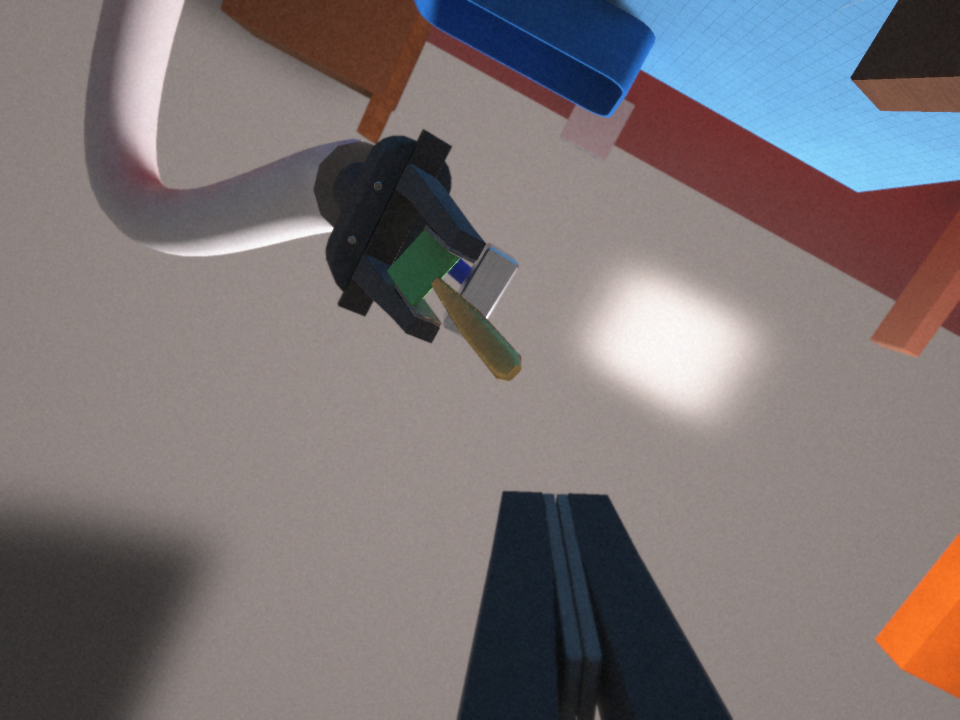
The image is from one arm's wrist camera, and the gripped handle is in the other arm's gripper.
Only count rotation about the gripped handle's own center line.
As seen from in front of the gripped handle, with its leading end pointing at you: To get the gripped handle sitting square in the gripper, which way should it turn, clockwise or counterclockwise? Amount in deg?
counterclockwise, 16°
